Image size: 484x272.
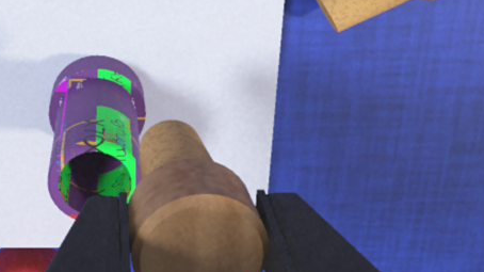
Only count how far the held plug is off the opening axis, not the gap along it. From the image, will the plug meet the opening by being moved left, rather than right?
Yes
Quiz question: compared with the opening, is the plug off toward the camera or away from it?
Toward it
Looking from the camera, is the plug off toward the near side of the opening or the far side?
Near side
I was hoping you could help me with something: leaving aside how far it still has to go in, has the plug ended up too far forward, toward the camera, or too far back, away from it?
forward
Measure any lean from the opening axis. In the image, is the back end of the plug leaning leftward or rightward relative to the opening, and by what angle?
Rightward, 3°
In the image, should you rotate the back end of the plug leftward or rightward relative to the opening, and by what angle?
Leftward, 3°
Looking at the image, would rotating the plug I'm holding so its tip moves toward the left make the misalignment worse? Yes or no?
Yes
